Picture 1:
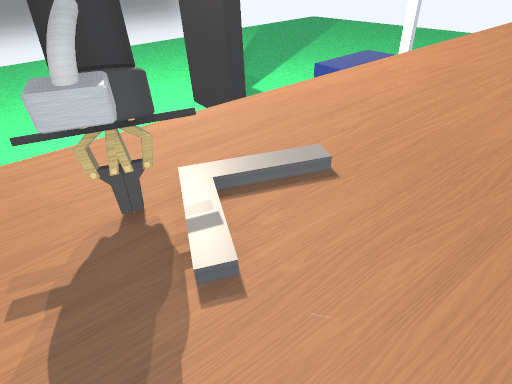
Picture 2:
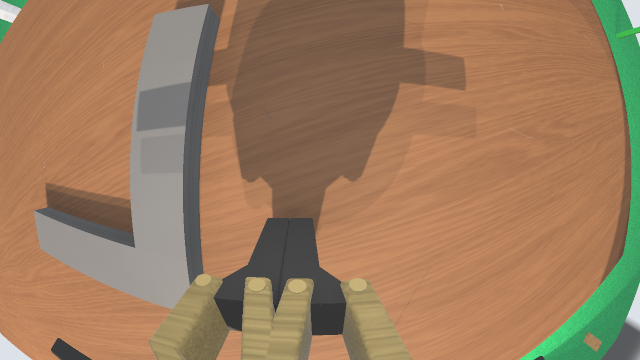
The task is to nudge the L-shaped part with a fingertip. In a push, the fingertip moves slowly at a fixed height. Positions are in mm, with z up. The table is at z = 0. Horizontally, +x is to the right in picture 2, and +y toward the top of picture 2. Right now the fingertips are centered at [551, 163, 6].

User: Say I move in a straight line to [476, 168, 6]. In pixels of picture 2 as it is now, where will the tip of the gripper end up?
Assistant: [137, 216]

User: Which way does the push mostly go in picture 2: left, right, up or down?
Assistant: left

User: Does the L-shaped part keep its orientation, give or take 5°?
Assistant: Yes

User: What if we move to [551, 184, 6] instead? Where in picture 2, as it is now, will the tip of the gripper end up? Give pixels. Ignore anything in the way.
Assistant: [290, 182]

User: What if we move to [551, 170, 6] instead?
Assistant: [290, 220]
